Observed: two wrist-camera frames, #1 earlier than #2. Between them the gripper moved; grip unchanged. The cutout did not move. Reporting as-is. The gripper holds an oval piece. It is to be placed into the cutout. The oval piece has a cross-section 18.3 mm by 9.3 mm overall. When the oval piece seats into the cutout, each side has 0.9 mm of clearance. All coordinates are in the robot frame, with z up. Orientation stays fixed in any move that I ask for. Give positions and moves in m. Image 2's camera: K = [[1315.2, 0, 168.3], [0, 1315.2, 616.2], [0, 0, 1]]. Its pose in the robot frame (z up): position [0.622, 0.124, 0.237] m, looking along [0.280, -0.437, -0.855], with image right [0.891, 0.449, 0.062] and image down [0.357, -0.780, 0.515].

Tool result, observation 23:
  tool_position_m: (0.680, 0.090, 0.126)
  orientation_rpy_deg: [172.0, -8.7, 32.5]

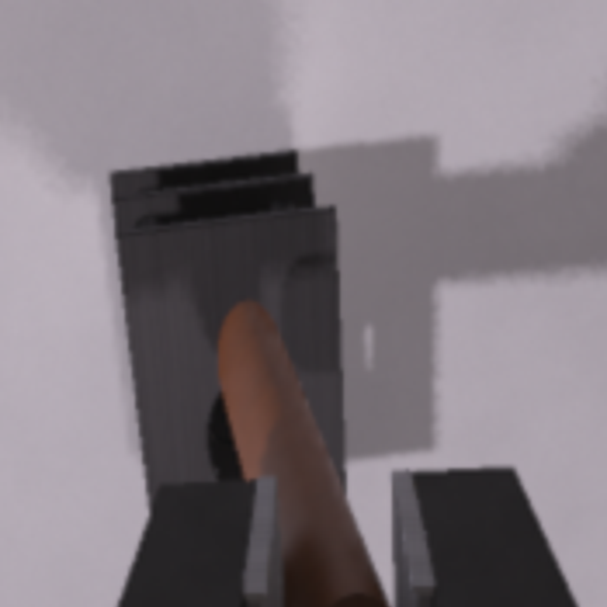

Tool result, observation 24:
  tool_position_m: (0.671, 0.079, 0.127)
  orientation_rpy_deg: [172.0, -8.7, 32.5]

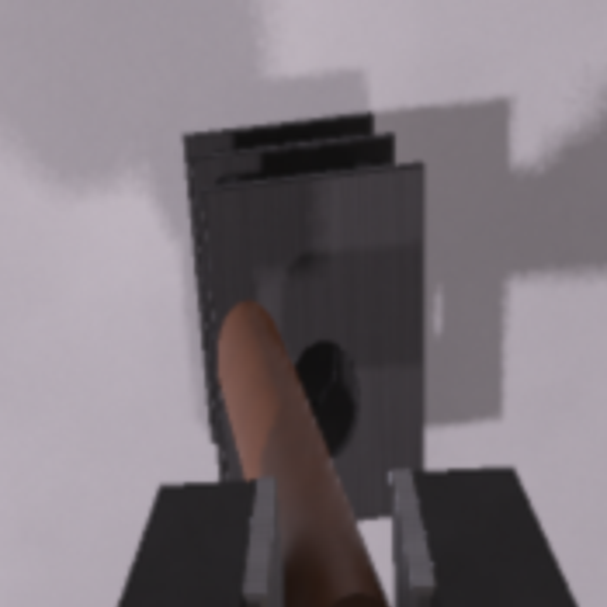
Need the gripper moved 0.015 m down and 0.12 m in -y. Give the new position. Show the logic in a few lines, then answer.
Now at (0.671, 0.079, 0.127)
Move by (0.000, -0.120, -0.015)
x: 0.671 + 0.000 = 0.671
y: 0.079 - 0.120 = -0.041
z: 0.127 - 0.015 = 0.112
Answer: (0.671, -0.041, 0.112)
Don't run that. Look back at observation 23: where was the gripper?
(0.680, 0.090, 0.126)
